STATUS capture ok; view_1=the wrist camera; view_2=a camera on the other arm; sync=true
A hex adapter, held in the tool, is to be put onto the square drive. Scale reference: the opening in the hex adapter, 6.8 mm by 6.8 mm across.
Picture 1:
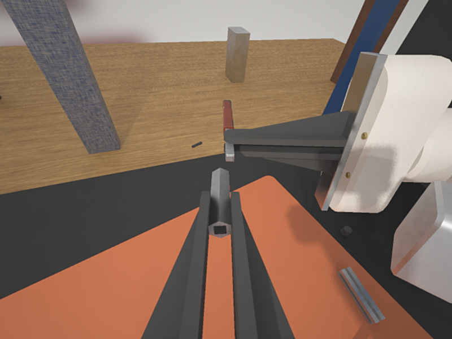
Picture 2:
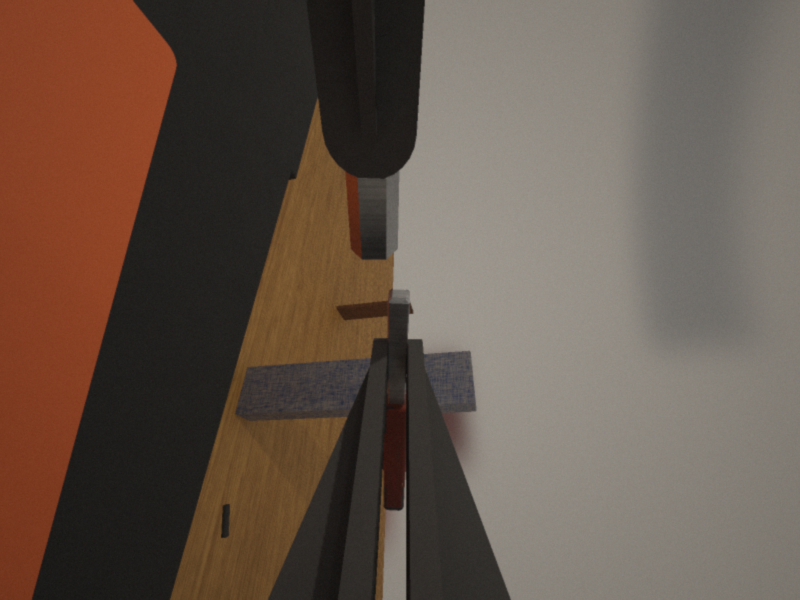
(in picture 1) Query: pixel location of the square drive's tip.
(230, 158)
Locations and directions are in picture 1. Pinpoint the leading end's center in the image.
(220, 175)
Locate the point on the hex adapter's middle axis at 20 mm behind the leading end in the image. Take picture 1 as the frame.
(220, 193)
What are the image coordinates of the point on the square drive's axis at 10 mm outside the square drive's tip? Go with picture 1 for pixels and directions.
(230, 166)
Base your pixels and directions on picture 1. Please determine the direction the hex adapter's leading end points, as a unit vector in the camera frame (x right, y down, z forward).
[-0.01, -0.56, 0.83]
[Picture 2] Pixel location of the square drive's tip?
(399, 293)
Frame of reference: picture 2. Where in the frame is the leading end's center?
(374, 249)
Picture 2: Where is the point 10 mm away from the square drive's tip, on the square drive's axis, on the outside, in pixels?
(399, 264)
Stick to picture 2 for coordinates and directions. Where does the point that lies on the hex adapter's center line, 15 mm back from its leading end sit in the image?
(373, 199)
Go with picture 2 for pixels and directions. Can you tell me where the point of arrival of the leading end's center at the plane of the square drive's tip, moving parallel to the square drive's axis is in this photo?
(375, 279)
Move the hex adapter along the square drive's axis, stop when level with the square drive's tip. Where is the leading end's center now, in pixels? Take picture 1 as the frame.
(220, 167)
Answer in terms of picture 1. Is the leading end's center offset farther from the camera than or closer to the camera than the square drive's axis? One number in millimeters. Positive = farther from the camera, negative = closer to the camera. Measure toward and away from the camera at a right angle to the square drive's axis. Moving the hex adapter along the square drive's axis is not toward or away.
7.4
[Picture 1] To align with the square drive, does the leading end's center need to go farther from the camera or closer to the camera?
Closer
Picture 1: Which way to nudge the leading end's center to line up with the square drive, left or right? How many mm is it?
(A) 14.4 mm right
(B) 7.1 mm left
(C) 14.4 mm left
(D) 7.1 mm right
D
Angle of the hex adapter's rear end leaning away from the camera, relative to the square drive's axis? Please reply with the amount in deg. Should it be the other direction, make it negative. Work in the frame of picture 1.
0
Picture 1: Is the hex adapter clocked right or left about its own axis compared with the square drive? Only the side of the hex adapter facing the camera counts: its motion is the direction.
Left
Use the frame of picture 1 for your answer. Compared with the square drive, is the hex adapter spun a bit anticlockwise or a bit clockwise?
anticlockwise
